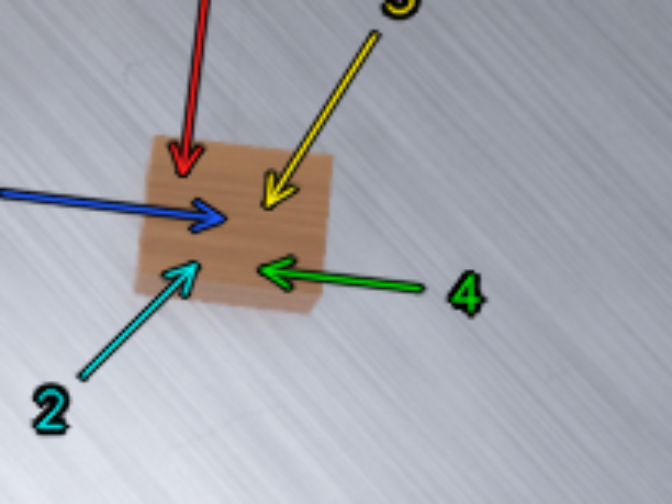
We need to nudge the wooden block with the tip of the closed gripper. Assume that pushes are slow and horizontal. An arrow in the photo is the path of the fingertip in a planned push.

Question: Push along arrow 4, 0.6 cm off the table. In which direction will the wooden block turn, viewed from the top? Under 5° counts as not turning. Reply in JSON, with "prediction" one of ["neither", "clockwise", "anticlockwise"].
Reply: {"prediction": "clockwise"}

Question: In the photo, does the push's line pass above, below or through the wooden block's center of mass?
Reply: Below it

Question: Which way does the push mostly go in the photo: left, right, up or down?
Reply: left

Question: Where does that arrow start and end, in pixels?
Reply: From (420, 288) to (263, 270)
